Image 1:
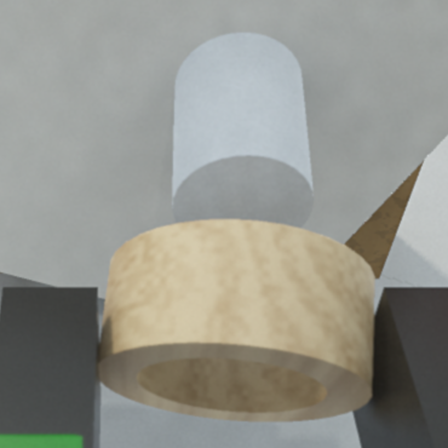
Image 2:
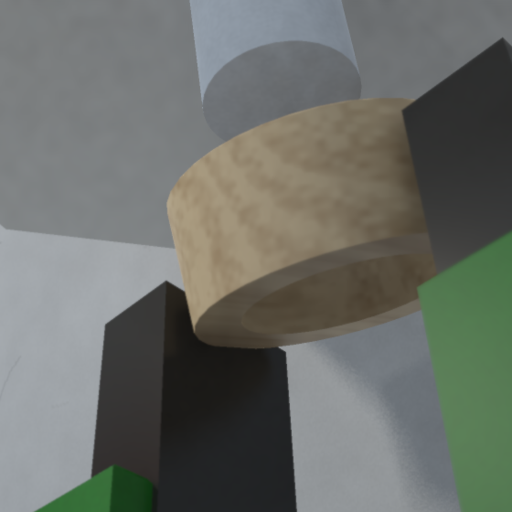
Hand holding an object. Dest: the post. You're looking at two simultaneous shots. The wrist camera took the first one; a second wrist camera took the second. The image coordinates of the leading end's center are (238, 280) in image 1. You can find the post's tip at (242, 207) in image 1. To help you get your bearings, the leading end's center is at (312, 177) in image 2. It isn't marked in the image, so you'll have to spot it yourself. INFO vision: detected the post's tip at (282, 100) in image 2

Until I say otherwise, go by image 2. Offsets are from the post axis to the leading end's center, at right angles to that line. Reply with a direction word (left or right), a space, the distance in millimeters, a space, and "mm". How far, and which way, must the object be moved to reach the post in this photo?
left 2.1 mm
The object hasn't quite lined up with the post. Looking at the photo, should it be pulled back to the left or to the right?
It should be pulled back to the left.
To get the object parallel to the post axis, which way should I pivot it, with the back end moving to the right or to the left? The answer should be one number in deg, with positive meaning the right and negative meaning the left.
-5
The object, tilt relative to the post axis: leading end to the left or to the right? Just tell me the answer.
left
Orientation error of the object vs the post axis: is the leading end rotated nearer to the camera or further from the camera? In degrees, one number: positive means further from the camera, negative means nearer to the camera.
-14
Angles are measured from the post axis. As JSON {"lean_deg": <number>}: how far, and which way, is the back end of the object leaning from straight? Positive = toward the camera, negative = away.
{"lean_deg": -14}
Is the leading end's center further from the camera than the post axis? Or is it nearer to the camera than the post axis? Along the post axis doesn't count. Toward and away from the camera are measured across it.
further
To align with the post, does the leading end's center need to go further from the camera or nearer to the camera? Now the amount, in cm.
nearer, 0.35 cm
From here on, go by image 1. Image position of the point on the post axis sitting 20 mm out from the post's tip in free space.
(246, 314)
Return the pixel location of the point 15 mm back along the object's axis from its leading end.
(230, 376)
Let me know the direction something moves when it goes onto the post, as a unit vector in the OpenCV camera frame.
[0.05, -0.85, 0.52]
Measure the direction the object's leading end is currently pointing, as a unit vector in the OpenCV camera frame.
[0.12, -0.95, 0.29]
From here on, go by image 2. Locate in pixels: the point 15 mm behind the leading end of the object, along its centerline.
(343, 283)
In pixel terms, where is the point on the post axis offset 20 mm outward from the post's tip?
(304, 221)
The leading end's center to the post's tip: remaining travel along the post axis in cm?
1.09 cm
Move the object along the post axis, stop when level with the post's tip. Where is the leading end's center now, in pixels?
(300, 114)
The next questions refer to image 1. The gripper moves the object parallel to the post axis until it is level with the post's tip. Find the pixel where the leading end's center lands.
(237, 224)
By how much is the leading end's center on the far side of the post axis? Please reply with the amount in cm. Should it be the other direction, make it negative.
+0.40
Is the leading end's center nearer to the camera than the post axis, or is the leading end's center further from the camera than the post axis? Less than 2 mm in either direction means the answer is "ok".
further
